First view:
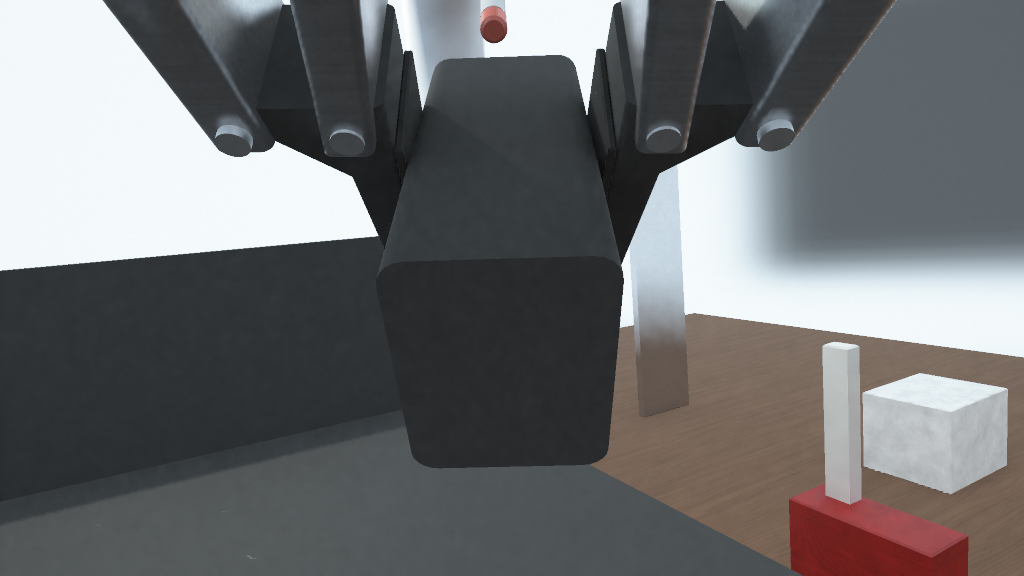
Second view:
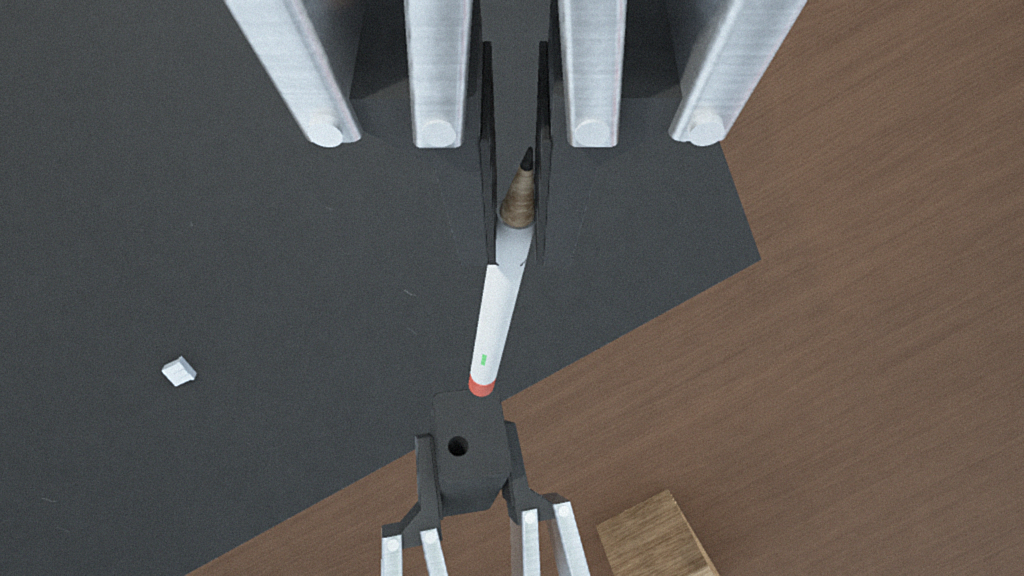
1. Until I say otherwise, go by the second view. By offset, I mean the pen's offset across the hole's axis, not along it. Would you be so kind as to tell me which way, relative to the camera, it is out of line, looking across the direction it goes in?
Away from the camera
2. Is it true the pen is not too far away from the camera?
No
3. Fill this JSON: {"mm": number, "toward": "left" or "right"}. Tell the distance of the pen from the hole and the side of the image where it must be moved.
{"mm": 2.2, "toward": "left"}
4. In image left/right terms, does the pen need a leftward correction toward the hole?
Yes
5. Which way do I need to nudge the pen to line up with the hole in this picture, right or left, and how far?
Left, 2.2 mm
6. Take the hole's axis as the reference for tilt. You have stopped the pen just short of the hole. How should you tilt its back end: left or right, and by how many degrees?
Right, 2°
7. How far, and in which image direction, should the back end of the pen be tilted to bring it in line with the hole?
2° to the right
